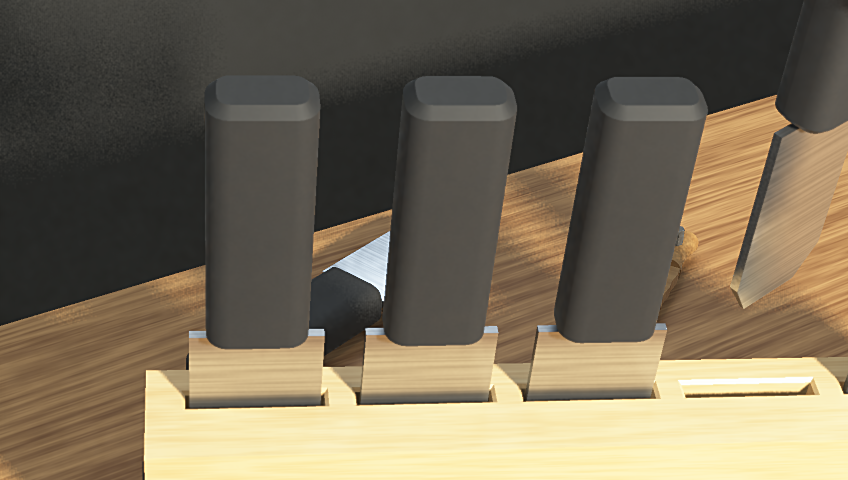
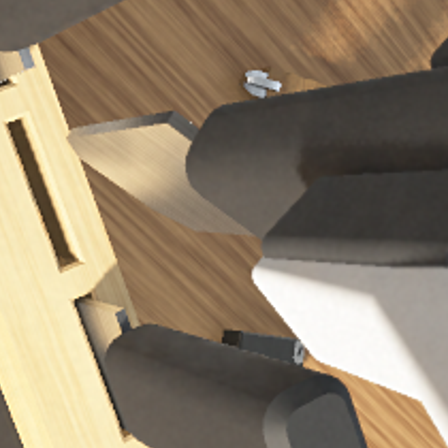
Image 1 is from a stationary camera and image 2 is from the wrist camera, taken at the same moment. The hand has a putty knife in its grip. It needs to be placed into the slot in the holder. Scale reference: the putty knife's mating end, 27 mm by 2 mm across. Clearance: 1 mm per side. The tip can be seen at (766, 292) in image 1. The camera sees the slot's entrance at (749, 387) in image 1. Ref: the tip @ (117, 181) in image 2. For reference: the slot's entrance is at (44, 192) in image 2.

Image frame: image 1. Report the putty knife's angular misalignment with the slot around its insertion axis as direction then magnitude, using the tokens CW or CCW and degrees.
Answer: CCW 36

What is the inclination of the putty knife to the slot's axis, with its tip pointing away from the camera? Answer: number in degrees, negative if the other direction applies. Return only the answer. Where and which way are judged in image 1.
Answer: -1

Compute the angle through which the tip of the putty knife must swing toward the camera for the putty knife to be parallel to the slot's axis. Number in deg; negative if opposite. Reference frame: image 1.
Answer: -1

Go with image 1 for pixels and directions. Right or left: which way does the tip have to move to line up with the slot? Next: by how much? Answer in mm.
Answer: 2.3 mm right

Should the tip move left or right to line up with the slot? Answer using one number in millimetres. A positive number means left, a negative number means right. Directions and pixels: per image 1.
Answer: -2.3

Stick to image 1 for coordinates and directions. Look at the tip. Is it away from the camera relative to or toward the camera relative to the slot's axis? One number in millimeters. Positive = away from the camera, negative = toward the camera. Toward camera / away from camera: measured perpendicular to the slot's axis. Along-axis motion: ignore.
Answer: 6.1

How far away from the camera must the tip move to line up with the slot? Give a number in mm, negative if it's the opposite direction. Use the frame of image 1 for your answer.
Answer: -6.1
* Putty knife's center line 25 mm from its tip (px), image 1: (794, 200)
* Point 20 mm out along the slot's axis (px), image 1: (769, 321)
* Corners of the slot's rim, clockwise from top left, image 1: (682, 382), (810, 379), (815, 392), (686, 395)
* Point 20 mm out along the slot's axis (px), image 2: (77, 191)
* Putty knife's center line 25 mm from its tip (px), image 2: (179, 179)
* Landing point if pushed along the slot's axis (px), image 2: (76, 183)
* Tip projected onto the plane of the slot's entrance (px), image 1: (744, 365)

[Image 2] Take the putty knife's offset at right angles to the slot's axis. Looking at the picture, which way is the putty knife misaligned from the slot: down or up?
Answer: Up

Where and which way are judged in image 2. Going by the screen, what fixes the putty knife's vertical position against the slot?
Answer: Bring it lower

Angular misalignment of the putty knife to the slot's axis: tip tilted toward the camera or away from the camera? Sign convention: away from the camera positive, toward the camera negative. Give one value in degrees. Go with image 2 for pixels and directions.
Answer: -1

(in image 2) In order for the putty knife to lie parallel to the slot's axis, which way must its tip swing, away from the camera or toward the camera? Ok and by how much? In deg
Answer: 1° away

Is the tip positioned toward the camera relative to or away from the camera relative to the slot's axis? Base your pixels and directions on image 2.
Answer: Away

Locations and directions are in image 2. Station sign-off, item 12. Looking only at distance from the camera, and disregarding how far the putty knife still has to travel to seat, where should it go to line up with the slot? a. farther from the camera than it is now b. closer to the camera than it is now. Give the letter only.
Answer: b
